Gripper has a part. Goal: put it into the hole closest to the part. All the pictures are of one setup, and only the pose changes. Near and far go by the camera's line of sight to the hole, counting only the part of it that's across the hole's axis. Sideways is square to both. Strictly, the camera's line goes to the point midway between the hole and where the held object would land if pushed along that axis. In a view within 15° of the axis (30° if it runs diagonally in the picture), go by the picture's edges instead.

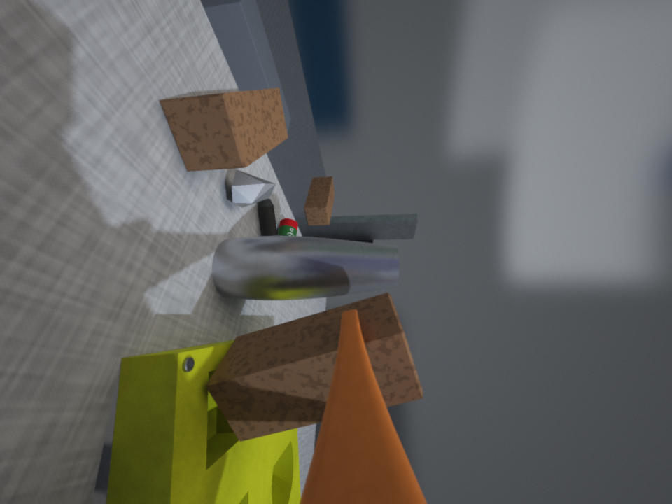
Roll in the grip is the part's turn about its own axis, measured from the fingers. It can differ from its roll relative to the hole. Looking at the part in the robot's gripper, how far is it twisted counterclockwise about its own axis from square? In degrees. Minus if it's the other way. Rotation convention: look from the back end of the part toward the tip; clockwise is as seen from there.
0
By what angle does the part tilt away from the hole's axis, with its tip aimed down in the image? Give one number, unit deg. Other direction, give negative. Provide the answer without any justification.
9
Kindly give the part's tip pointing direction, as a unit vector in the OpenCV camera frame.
[-0.94, 0.30, 0.13]

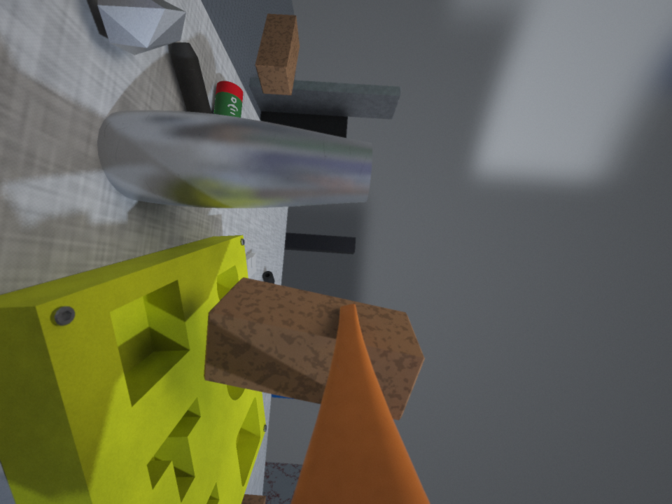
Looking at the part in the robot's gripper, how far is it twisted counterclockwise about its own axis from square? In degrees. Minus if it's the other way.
-1
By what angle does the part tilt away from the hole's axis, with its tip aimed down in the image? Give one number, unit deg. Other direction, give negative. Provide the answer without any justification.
-14
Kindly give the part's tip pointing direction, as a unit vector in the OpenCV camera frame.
[-0.98, -0.22, -0.02]

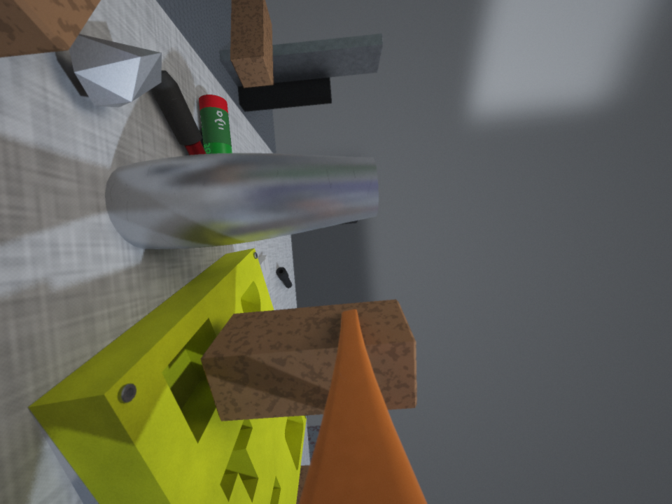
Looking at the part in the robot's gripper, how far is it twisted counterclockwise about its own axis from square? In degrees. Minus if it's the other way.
0
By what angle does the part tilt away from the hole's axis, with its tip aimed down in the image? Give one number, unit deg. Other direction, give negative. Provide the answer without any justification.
-5
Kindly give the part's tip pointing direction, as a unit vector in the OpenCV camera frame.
[-0.99, 0.10, 0.05]

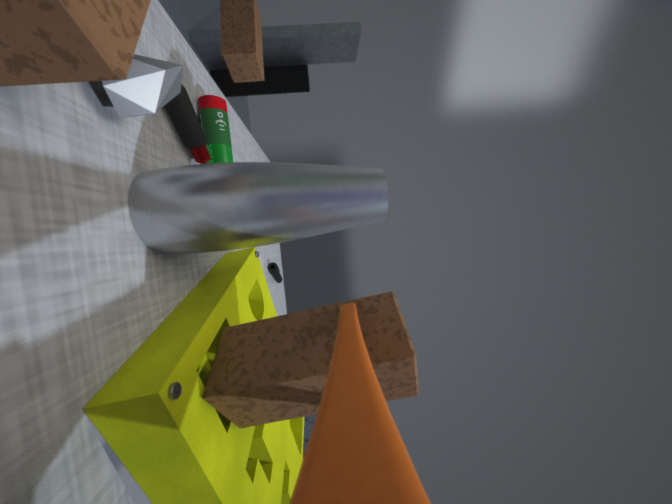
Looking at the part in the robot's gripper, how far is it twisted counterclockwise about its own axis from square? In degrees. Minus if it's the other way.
20
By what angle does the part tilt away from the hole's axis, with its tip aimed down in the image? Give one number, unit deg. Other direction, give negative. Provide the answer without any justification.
0
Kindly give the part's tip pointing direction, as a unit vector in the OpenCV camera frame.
[-0.97, 0.23, 0.07]

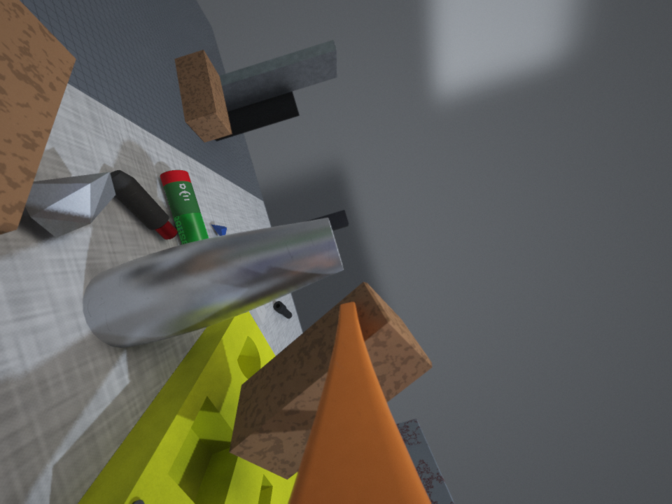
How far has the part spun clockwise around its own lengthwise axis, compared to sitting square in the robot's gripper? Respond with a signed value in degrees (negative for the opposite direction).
-6
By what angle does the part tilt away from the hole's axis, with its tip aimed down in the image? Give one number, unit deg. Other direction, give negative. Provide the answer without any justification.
14
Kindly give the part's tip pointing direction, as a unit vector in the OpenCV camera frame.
[-0.75, 0.65, 0.10]

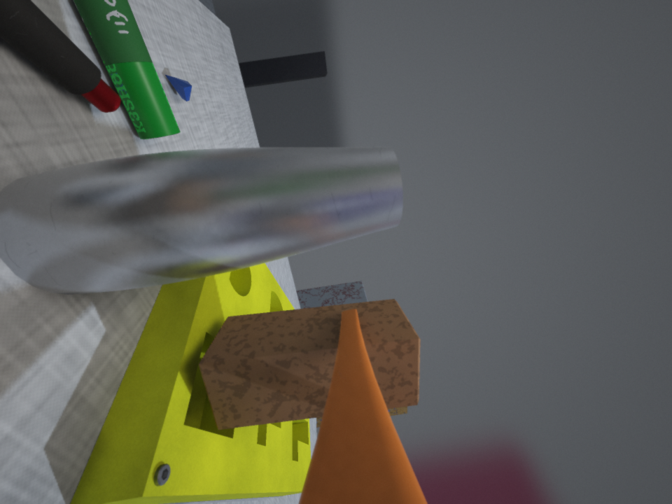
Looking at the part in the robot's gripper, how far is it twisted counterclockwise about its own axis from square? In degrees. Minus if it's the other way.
0
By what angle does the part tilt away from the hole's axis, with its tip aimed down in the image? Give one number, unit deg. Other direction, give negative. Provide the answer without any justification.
-5
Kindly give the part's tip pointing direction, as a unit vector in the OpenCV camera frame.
[-0.99, 0.10, -0.05]

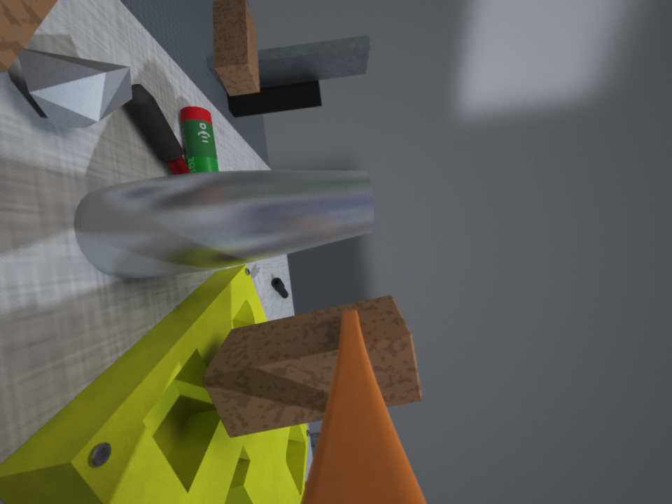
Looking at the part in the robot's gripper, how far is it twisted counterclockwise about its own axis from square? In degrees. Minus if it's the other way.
0
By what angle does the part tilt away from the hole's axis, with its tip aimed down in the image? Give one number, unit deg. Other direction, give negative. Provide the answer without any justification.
-1
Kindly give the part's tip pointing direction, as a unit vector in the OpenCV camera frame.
[-0.97, 0.22, 0.05]

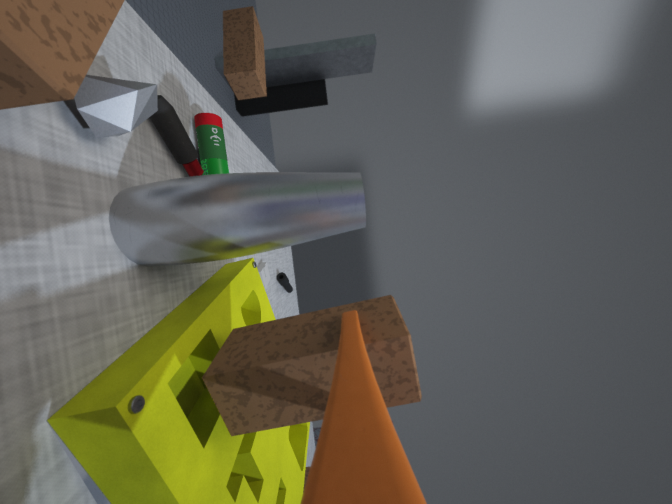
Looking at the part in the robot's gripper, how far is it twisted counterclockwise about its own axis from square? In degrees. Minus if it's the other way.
0
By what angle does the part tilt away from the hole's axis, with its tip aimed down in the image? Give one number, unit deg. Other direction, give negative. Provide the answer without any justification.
0
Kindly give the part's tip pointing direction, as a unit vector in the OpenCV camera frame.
[-0.97, 0.23, 0.07]
